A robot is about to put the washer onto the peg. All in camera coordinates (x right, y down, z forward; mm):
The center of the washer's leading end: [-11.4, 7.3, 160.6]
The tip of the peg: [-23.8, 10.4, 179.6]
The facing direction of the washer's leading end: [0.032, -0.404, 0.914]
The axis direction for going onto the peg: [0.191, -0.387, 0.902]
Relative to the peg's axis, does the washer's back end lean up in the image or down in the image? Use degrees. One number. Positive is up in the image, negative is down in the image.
-1
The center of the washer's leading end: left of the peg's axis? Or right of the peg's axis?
right
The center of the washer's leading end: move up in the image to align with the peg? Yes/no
no
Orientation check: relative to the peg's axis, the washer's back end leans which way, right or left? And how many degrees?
right, 9°
